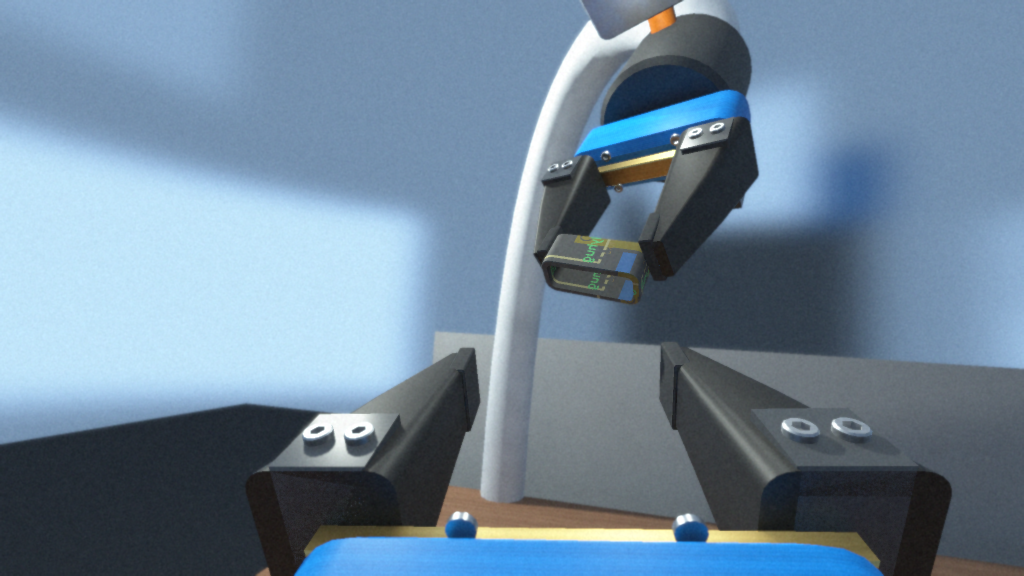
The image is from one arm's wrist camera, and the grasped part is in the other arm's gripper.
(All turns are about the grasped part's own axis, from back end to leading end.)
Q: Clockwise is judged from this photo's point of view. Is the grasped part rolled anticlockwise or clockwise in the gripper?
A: Clockwise
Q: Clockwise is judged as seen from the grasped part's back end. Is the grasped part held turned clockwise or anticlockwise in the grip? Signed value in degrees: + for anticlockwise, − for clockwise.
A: 16
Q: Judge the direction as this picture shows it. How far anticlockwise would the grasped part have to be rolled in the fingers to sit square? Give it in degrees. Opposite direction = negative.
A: 16
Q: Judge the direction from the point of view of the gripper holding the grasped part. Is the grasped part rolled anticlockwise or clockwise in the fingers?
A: Anticlockwise
